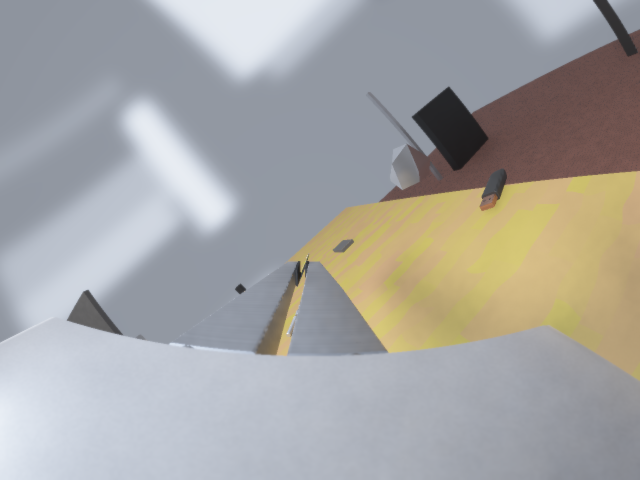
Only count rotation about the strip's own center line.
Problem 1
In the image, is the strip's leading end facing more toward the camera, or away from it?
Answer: away

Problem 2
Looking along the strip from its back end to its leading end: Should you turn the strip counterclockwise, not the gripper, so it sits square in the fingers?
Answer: yes
